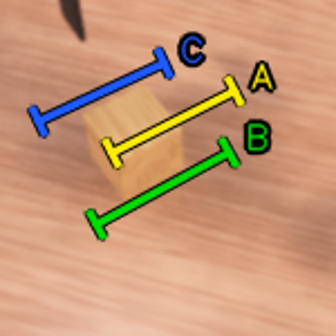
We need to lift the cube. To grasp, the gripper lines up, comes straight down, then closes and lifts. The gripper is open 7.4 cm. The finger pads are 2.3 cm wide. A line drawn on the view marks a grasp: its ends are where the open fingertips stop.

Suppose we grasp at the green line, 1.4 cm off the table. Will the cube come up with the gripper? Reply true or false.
false
